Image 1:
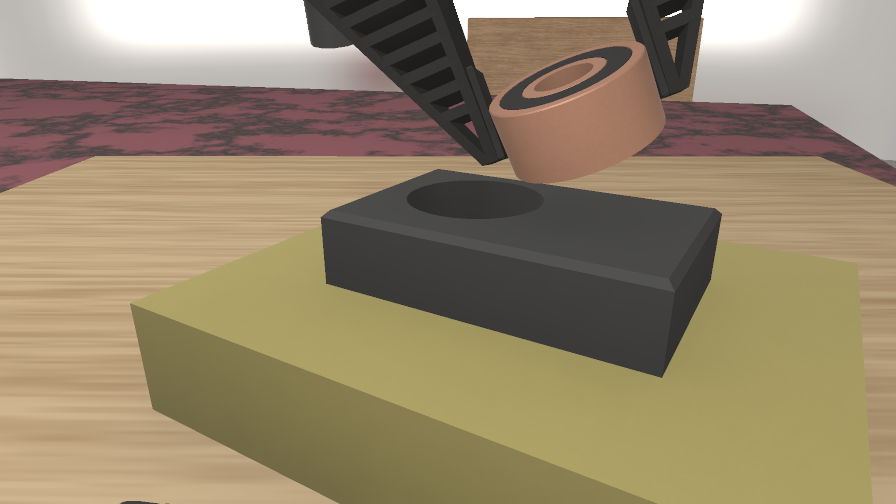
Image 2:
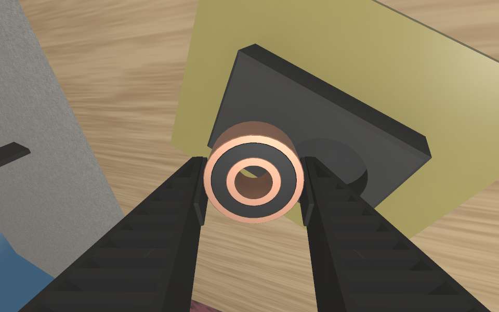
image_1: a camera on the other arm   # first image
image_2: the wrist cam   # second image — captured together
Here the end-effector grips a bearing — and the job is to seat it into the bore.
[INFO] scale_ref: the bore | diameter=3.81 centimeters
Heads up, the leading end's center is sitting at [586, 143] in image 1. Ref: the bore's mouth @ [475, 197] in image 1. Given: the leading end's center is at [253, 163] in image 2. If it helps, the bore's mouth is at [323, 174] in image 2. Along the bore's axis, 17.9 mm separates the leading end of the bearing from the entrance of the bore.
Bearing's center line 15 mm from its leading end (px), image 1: [566, 86]
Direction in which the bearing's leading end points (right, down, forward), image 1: [0.41, 0.81, 0.42]
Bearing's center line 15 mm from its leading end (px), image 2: [253, 179]
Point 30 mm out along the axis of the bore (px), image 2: [309, 217]
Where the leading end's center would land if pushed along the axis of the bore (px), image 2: [267, 144]
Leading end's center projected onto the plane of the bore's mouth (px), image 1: [580, 212]
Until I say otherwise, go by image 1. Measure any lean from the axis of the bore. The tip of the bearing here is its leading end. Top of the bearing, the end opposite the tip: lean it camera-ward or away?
Away
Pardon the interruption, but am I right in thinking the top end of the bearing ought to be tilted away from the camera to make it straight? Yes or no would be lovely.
Yes
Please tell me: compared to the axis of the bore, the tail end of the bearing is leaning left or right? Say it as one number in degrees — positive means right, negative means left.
-23.0
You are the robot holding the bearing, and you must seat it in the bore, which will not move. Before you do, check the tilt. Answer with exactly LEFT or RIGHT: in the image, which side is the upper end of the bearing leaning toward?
LEFT
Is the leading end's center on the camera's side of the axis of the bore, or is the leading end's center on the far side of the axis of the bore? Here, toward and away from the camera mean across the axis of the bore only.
Camera's side
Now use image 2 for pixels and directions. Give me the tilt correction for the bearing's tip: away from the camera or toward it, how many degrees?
Toward the camera, 16.6°
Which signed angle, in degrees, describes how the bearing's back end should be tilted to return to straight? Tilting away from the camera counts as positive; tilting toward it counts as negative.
+16.6°
